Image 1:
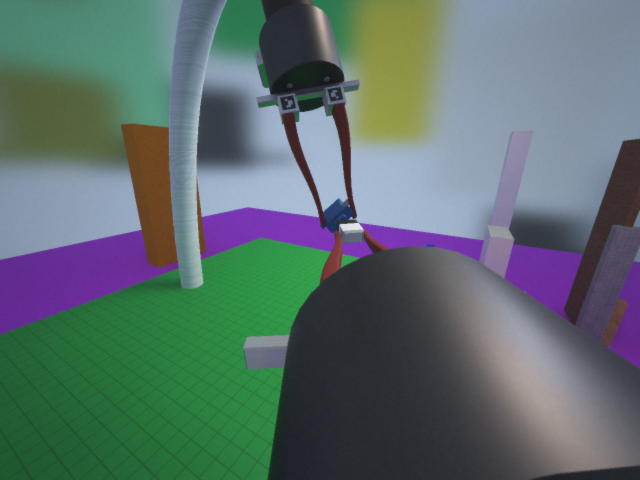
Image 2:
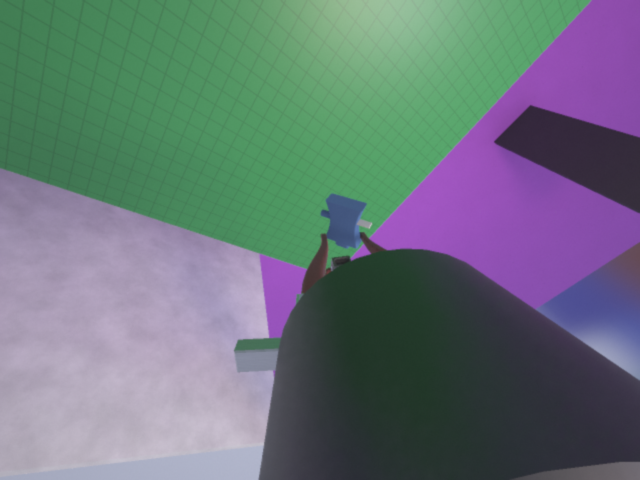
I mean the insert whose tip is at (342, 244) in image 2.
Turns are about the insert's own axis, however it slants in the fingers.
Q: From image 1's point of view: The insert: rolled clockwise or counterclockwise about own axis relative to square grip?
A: Counterclockwise
